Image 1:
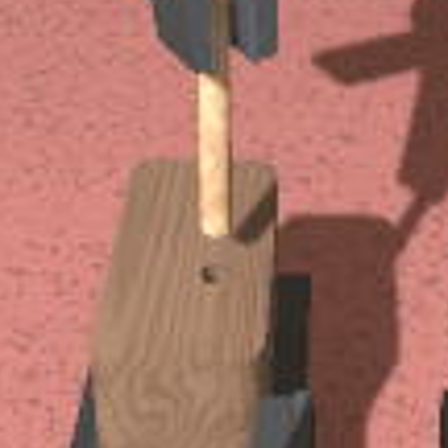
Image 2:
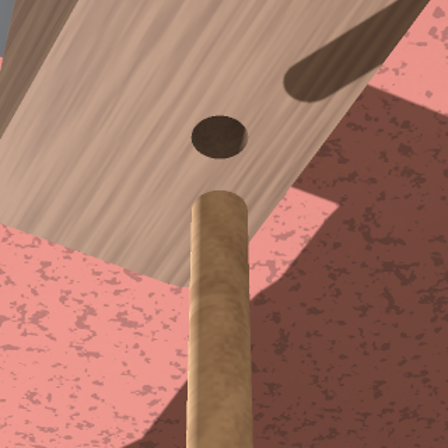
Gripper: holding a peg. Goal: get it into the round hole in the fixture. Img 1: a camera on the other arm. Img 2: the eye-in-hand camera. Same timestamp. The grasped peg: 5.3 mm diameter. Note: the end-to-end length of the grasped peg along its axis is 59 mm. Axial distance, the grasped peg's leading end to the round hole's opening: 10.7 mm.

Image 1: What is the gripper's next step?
It's lined up and straight, so guide it straight in.
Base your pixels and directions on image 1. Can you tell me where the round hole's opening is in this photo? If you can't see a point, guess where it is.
[216, 272]
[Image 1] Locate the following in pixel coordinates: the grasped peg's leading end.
[216, 226]
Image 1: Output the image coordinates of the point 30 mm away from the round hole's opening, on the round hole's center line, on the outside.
[215, 136]
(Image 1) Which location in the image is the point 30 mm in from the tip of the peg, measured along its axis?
[214, 83]
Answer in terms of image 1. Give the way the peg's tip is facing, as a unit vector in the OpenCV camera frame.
[-0.06, 0.87, 0.49]
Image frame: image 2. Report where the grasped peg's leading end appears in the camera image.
[219, 210]
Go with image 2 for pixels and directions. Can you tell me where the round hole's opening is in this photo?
[219, 137]
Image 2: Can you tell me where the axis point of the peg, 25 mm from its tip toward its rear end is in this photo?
[219, 427]
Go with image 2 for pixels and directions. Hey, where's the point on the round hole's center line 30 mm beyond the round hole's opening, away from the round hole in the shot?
[219, 371]
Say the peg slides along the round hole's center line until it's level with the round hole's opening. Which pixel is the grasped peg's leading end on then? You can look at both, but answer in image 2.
[219, 137]
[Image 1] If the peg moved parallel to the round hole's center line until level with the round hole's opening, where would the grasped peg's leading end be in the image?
[216, 272]
